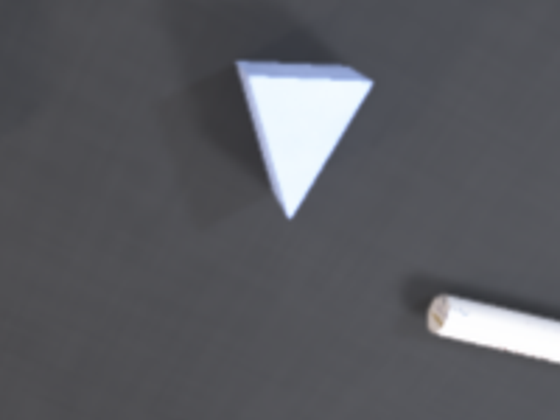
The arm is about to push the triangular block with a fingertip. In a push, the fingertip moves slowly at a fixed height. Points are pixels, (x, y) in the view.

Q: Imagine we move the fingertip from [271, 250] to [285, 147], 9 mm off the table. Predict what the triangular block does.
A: It slides along with almost no turn.
